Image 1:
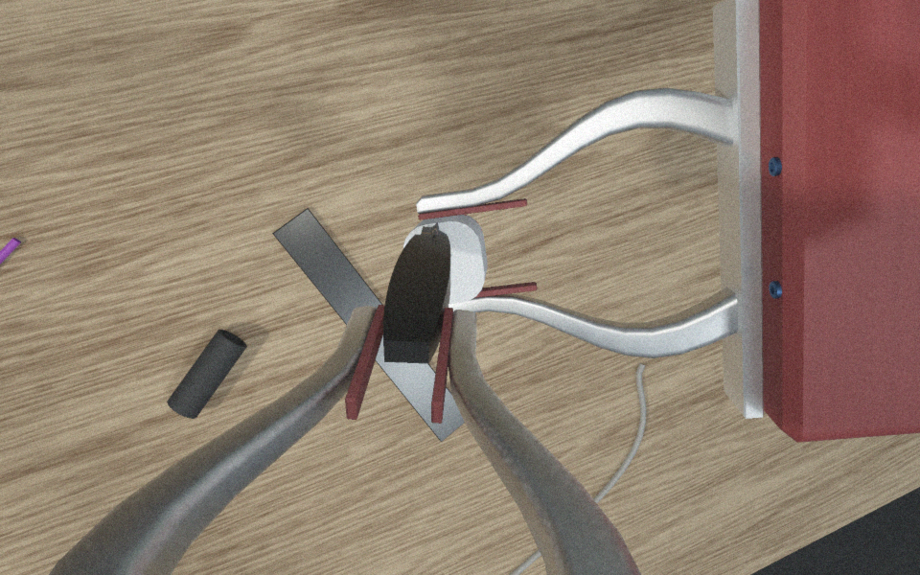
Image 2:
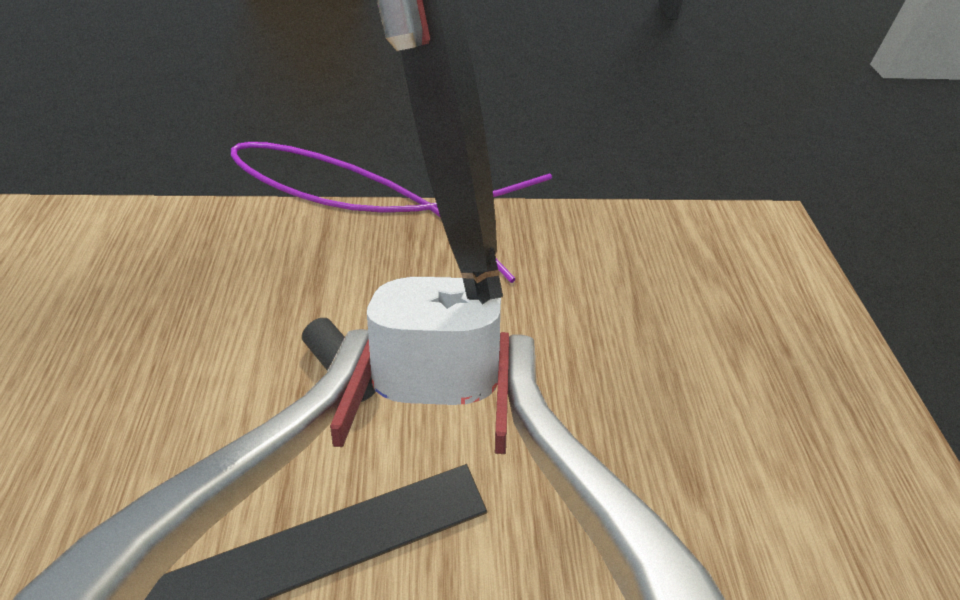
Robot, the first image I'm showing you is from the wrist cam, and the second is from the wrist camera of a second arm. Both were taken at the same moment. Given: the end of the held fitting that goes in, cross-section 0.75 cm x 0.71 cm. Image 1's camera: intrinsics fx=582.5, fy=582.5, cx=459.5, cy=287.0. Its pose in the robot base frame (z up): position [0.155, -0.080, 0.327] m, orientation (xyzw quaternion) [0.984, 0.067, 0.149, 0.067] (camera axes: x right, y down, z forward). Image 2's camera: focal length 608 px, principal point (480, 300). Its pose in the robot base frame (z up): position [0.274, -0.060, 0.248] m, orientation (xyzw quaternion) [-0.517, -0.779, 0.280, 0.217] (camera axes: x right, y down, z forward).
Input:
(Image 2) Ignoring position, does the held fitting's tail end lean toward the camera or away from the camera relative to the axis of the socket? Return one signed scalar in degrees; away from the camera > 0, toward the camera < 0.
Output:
0
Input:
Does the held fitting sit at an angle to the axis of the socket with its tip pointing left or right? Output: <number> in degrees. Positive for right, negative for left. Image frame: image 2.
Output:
+11
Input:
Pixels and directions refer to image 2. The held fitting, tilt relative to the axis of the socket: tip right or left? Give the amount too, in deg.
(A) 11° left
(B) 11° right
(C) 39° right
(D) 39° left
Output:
B
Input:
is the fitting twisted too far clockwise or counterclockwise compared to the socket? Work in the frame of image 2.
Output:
clockwise
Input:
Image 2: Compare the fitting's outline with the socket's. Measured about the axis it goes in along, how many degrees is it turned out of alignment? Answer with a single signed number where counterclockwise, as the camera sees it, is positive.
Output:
-10 degrees
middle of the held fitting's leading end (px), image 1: (433, 233)
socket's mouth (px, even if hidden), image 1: (437, 256)
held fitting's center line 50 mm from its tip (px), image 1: (414, 317)
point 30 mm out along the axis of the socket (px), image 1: (421, 283)
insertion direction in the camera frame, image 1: [0.10, -0.28, 0.96]
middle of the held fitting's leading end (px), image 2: (486, 295)
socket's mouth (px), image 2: (449, 298)
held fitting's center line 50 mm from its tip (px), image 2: (430, 22)
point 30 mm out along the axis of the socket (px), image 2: (447, 145)
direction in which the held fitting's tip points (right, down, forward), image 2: [0.18, 0.88, 0.43]
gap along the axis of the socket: 0.9 mm
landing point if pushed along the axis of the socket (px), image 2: (486, 299)
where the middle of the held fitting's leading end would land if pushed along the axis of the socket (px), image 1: (434, 233)
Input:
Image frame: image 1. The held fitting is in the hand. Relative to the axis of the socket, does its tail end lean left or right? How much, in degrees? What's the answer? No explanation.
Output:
right, 3°
